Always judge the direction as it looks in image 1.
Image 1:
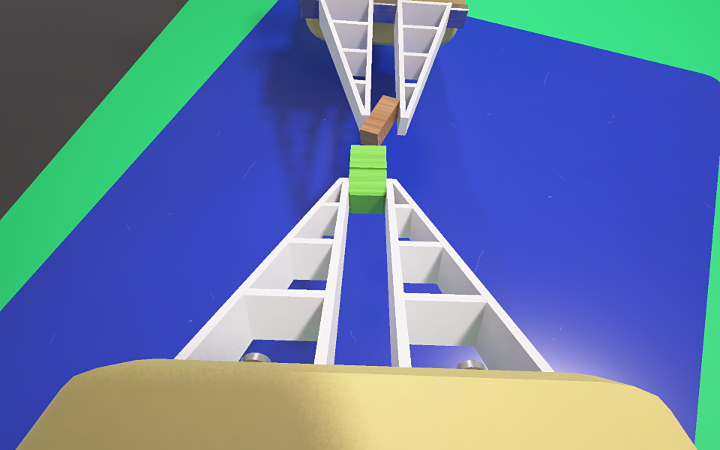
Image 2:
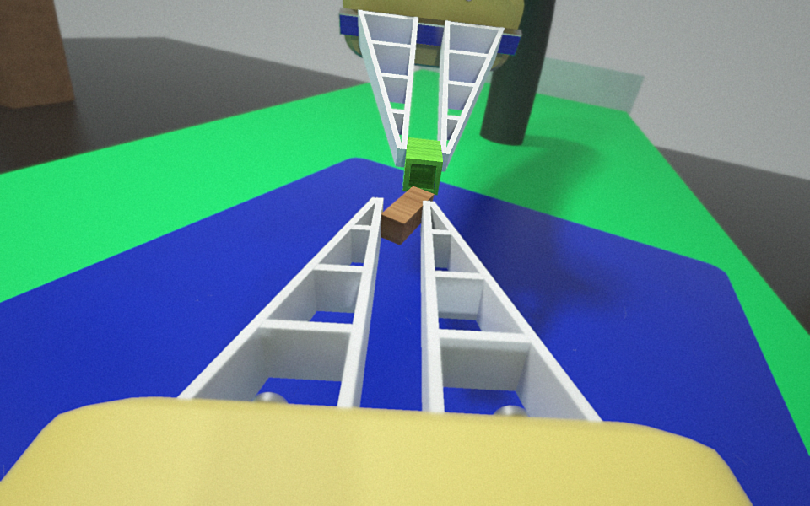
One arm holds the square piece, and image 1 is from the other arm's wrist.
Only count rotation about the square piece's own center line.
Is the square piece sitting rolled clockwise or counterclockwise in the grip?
Counterclockwise
